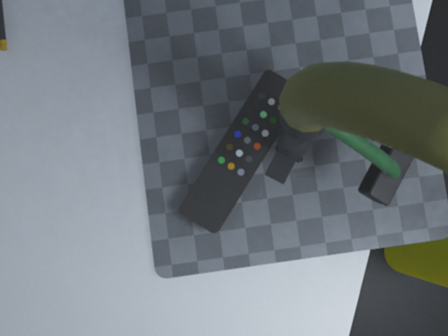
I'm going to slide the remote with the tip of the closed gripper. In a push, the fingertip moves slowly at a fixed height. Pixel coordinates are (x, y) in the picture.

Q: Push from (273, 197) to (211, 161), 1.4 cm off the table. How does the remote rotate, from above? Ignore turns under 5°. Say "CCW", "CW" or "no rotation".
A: CW
